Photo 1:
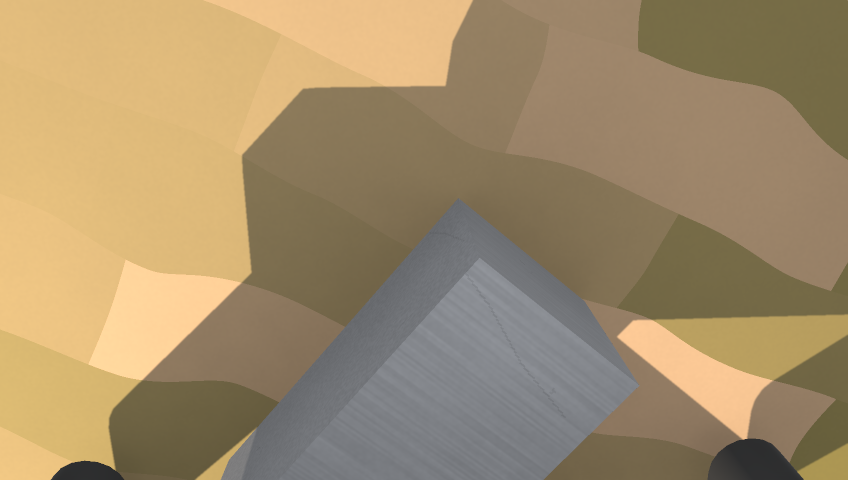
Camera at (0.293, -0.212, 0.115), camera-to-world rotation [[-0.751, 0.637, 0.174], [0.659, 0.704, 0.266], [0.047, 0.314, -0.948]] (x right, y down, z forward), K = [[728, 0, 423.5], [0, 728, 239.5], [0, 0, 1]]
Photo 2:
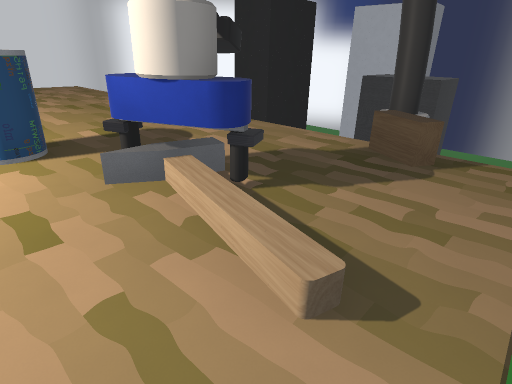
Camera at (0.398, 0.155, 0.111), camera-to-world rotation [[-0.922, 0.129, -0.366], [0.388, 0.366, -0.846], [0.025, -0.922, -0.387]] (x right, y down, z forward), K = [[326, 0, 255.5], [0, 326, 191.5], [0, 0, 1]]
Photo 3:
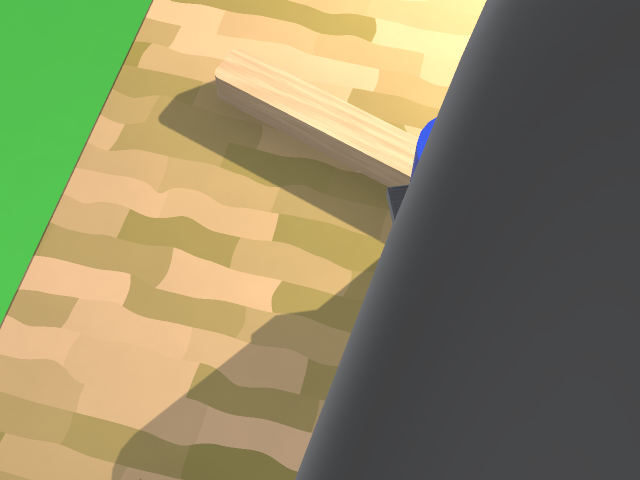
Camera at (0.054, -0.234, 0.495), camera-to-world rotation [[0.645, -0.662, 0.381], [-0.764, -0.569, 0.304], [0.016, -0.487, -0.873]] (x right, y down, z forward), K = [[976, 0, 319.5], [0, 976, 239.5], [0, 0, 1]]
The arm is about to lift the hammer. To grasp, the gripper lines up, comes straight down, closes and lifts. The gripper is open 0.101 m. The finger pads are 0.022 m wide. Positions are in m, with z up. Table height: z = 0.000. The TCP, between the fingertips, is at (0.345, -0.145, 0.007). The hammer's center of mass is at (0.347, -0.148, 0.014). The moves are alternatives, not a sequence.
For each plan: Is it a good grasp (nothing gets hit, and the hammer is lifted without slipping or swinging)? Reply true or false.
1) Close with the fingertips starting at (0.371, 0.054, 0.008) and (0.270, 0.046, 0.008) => false
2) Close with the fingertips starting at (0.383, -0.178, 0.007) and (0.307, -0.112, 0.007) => true
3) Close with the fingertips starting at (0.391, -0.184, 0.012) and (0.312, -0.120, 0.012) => true
